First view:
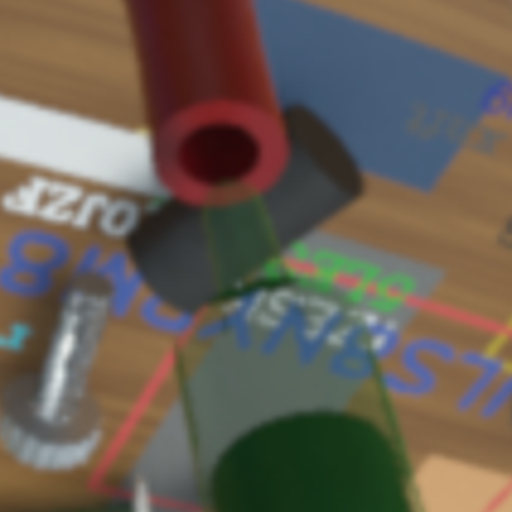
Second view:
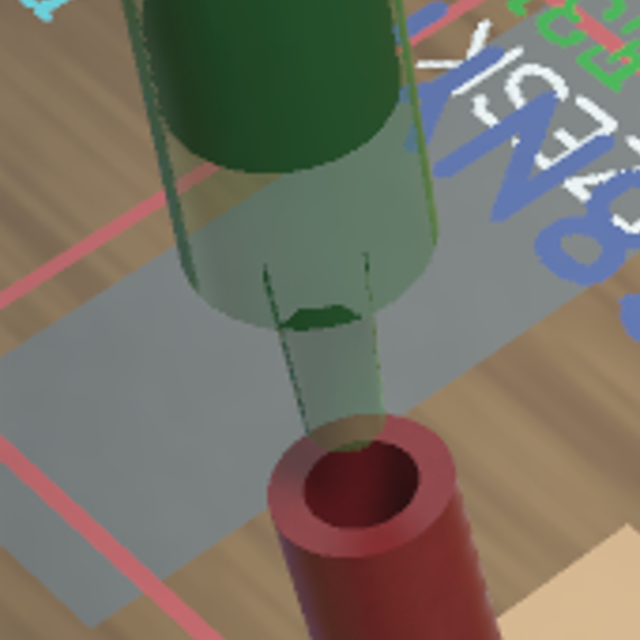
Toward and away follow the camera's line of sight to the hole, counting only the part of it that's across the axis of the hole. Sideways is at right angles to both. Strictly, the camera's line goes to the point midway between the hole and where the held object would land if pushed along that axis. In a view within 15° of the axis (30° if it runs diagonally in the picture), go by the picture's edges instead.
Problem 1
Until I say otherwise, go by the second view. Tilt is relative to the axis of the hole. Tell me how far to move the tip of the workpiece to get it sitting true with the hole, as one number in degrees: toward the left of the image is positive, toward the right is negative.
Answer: -3.4°

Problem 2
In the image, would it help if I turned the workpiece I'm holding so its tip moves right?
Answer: Yes
